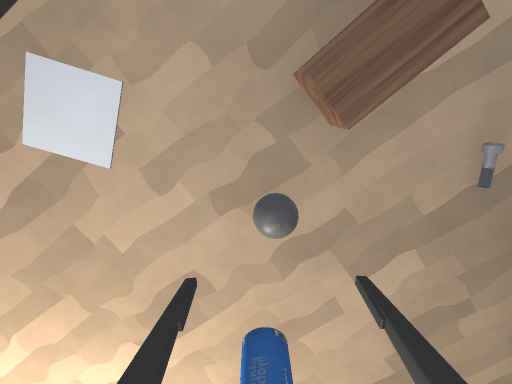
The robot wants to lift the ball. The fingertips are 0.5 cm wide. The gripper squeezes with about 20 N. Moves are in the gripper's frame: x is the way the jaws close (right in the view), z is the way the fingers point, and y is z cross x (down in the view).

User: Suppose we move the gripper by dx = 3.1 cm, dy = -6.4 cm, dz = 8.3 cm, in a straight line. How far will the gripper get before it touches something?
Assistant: All the way

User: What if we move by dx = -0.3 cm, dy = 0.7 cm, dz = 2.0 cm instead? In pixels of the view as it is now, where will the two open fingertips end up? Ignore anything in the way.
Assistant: (199, 269) and (336, 267)

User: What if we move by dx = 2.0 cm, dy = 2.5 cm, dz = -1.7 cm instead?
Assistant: (236, 349) and (405, 347)
